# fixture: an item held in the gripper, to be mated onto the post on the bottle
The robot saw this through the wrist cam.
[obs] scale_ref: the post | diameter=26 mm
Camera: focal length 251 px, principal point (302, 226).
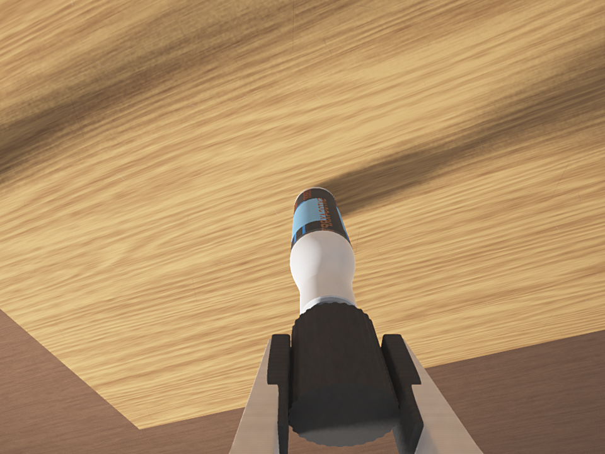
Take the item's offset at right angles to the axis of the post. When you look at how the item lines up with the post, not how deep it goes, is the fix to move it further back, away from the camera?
Yes
